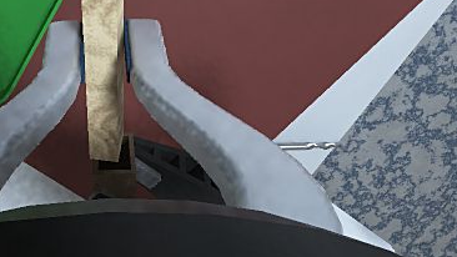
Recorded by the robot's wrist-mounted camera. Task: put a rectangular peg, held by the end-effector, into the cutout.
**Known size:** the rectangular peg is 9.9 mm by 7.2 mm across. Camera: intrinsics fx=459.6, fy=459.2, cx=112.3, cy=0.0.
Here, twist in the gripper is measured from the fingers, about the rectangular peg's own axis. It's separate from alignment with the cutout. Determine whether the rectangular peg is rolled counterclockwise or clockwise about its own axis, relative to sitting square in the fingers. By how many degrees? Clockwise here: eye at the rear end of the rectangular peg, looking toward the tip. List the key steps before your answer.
Across its tip, its midline runs from [96, 145] to [118, 148]
Square in the fingers, that would run from [96, 147] to [118, 146]
So it's rolled about 11° clockwise
=> Clockwise, 11 degrees
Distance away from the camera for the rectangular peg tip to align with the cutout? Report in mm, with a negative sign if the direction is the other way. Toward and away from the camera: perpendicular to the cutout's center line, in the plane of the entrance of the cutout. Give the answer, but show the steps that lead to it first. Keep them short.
Tip at [107, 147], cutout at [113, 152]
Gap along the axis ≈ 2.9 mm
Pushed straight in, it lands at [107, 155]
Its miss has a component of 2.4 px toward the camera
Scale that way ≈ 2.96 px/mm
Offset = 2.4 / 2.96 = 0.8 mm
=> 0.8
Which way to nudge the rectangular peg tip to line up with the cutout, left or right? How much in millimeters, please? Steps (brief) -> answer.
Tip at [107, 147], cutout at [113, 152]
Gap along the axis ≈ 2.9 mm
Pushed straight in, it lands at [107, 155]
Its miss has a component of 6.1 px left
Scale that way ≈ 3.77 px/mm
Offset = 6.1 / 3.77 = 1.6 mm
=> Right, 1.6 mm
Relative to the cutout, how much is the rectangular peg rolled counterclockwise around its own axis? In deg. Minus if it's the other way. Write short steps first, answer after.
Across its tip, its midline runs from [96, 145] to [118, 148]
Matched to the cutout, that would run from [96, 147] to [118, 146]
So it's rolled about 11° clockwise
=> -11
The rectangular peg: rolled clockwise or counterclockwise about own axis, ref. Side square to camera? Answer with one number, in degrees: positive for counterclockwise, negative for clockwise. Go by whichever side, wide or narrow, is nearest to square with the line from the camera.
-11
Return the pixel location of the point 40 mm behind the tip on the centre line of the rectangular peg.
[104, 17]
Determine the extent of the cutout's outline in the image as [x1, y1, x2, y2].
[97, 136, 131, 170]
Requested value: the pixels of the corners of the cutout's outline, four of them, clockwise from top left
[97, 137], [128, 136], [131, 169], [97, 170]
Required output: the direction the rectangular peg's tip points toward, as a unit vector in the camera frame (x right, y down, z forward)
[0.01, 0.87, 0.49]
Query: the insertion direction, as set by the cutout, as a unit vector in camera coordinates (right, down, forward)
[0.01, 0.87, 0.49]
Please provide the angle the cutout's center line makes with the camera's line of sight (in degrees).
42 degrees
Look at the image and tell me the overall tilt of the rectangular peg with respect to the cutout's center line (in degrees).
0 degrees
